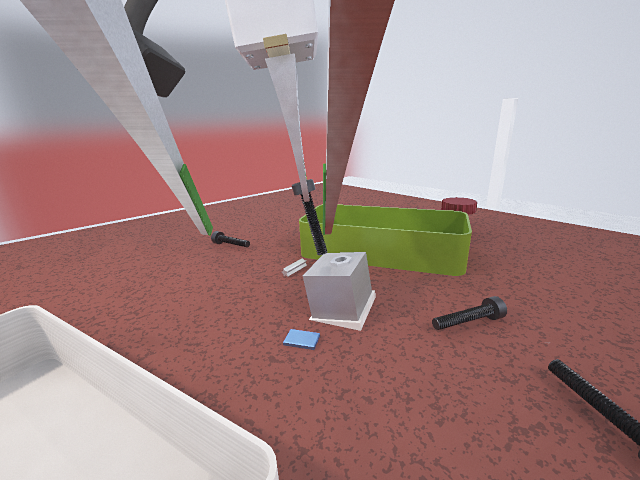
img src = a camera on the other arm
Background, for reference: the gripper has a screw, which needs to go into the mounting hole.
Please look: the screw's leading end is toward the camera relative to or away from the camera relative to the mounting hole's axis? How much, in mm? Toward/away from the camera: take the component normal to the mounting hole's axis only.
Hard to tell from this view: probably between 8 mm toward and 3 mm away. A closer look or another angle would help.
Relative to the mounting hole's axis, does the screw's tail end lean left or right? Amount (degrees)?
Left, 5 deg
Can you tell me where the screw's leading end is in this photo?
(322, 253)
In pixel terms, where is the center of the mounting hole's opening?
(340, 259)
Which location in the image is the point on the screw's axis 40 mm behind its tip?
(310, 210)
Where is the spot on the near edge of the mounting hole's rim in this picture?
(341, 261)
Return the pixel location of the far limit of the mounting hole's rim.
(340, 257)
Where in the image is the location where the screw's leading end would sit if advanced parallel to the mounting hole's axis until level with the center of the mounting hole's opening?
(324, 262)
